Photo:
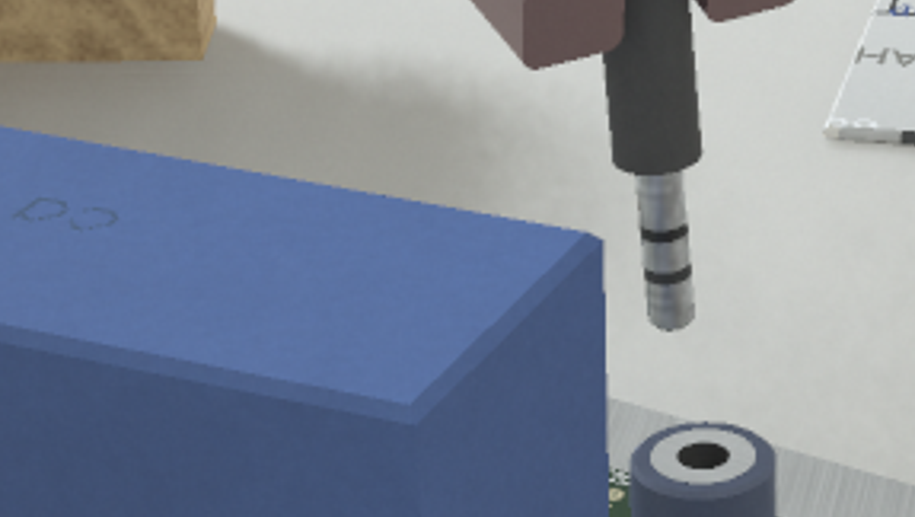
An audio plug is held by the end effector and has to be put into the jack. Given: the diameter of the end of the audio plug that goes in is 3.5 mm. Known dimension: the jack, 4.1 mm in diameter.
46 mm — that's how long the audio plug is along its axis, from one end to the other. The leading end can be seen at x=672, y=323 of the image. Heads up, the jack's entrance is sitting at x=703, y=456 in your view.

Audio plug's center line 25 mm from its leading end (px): x=645, y=18
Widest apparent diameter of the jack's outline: 53 px
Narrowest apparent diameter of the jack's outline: 27 px
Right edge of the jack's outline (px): x=730, y=455
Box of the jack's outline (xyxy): [676, 442, 729, 470]
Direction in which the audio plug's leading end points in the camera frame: [0.02, 0.92, 0.40]
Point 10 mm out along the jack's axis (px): x=702, y=341
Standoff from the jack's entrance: 12 mm
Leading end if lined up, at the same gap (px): x=702, y=321
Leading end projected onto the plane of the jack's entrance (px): x=673, y=458

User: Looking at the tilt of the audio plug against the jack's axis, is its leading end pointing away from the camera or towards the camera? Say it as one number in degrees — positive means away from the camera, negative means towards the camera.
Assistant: 0.4

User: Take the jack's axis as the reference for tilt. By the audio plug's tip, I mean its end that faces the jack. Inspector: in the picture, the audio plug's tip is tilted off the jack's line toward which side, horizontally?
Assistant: Right

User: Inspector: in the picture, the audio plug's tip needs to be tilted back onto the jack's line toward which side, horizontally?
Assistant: Left

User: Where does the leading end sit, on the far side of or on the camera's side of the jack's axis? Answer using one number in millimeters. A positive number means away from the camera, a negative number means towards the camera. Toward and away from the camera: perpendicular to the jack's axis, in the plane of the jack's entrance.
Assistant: 0
